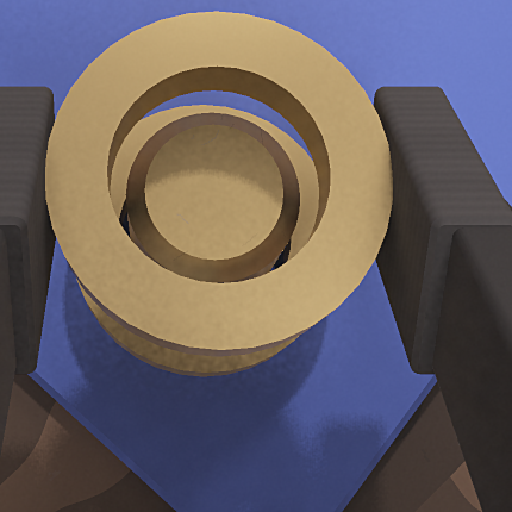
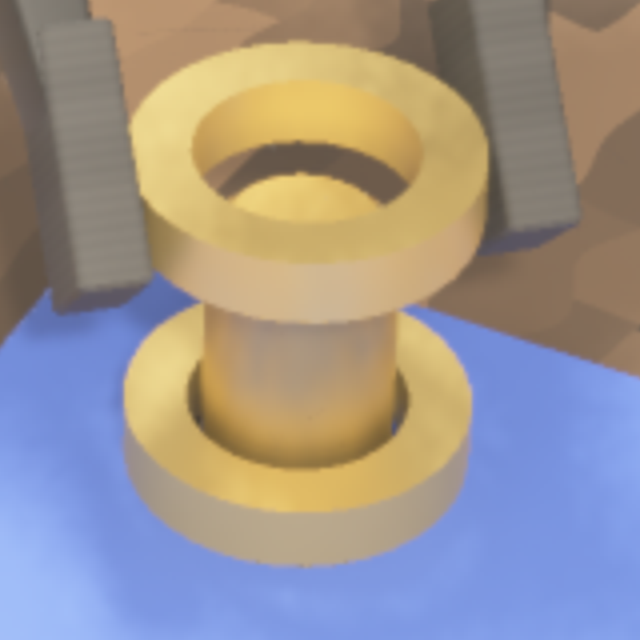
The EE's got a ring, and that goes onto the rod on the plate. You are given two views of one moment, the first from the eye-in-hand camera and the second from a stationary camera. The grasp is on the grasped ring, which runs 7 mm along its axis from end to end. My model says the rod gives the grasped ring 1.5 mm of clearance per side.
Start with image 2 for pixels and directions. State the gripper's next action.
It's lined up and straight, so guide it straight on.
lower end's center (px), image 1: (214, 189)
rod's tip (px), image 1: (214, 190)
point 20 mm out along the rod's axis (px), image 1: (227, 133)
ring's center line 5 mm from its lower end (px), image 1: (217, 176)
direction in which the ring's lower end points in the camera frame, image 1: [0.00, 0.34, 0.94]
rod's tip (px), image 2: (304, 222)
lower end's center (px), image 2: (304, 211)
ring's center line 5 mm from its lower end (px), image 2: (306, 168)
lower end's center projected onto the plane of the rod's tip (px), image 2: (304, 221)
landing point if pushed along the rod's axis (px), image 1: (213, 191)
